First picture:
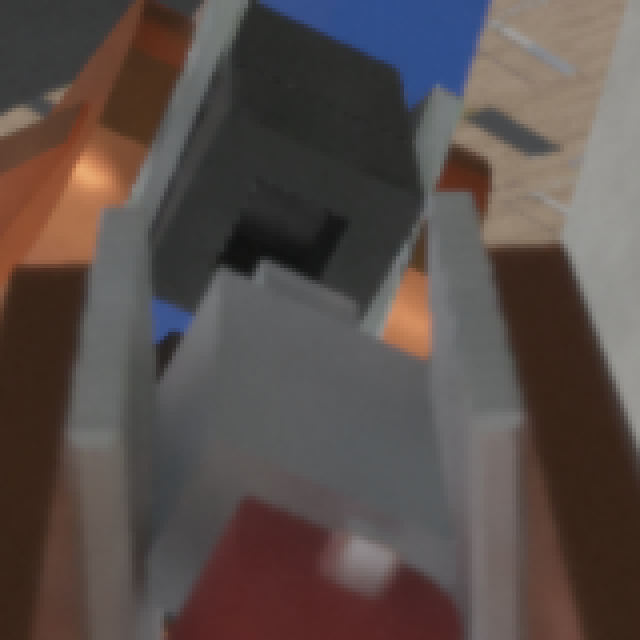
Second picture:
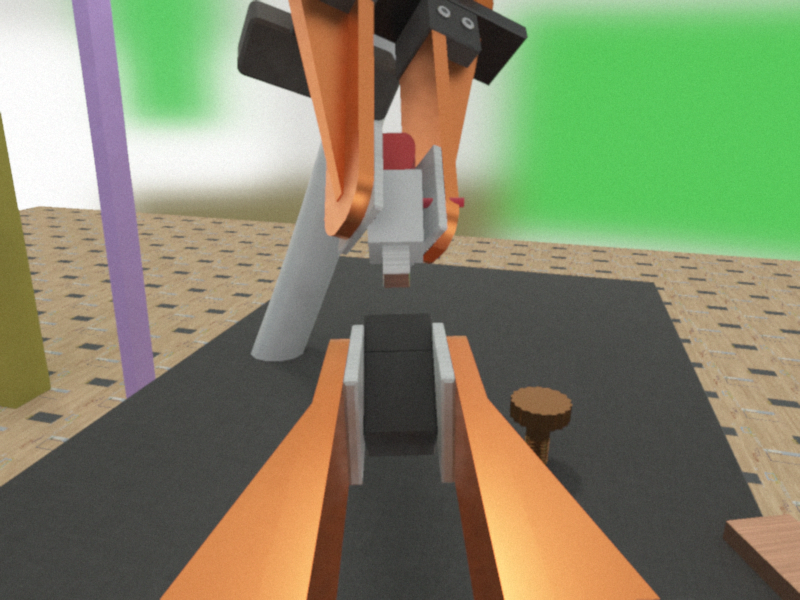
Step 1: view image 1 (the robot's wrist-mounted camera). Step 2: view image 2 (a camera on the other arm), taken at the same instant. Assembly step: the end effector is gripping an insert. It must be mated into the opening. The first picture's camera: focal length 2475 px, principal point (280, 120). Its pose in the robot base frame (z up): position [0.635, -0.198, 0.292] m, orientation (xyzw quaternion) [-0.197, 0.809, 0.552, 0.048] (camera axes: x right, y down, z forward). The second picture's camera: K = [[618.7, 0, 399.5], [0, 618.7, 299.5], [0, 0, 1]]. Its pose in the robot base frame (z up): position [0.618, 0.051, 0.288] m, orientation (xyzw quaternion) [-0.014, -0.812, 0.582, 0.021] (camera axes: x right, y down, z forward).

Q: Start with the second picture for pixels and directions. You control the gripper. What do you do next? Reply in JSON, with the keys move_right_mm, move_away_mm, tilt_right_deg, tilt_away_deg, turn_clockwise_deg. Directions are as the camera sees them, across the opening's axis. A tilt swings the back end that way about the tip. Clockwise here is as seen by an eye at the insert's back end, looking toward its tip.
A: {"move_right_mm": 0.0, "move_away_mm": -0.1, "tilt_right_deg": 0, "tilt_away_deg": 0, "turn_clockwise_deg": 0}
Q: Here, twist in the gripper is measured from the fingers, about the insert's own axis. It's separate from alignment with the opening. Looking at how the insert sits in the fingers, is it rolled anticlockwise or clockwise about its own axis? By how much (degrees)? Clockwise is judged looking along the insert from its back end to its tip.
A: Clockwise, 29 degrees
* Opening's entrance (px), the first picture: (282, 244)
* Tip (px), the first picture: (286, 321)
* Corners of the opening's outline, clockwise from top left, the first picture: (259, 180), (351, 223), (305, 307), (214, 266)
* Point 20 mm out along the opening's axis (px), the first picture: (288, 392)
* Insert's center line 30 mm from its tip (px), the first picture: (300, 606)
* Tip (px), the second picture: (396, 280)
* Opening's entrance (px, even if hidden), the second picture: (397, 328)
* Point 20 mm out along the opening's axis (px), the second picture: (395, 247)
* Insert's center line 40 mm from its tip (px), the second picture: (393, 142)
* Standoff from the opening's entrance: 11 mm
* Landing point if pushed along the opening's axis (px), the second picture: (397, 328)
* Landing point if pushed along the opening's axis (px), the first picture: (283, 243)
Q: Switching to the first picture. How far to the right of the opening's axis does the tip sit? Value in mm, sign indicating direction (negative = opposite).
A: 0
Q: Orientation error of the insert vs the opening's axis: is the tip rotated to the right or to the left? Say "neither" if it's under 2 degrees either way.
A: neither
